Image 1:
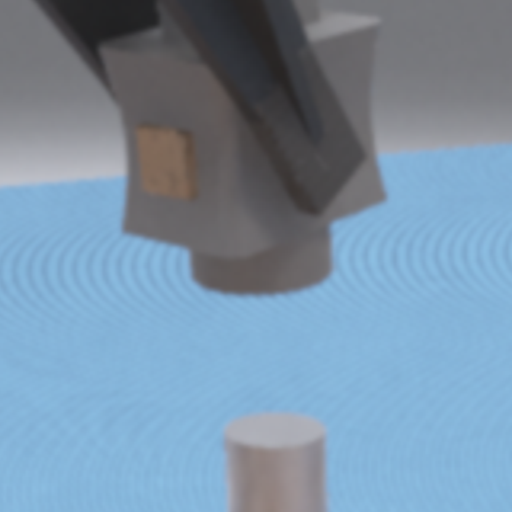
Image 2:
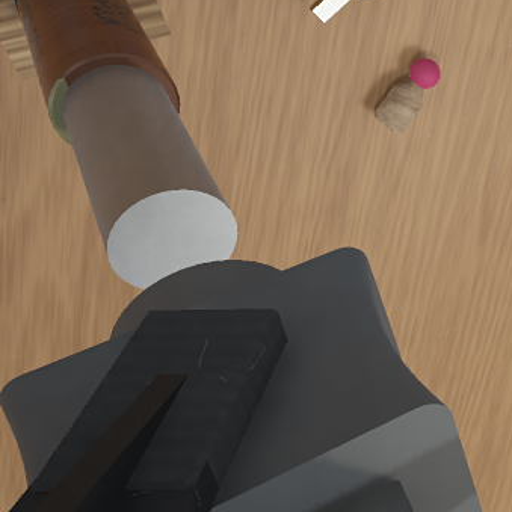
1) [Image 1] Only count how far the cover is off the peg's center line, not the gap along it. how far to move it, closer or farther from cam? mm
closer, 1.3 mm
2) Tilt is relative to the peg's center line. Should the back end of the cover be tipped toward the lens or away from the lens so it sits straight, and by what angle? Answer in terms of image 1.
Away from the lens, 3°
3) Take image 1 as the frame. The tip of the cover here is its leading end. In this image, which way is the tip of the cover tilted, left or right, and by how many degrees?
Right, 2 degrees
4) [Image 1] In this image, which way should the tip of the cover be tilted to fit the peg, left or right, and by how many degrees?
Left, 2 degrees
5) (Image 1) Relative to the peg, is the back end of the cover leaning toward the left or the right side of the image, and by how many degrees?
Toward the left side, 2 degrees
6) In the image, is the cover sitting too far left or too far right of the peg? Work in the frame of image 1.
Left
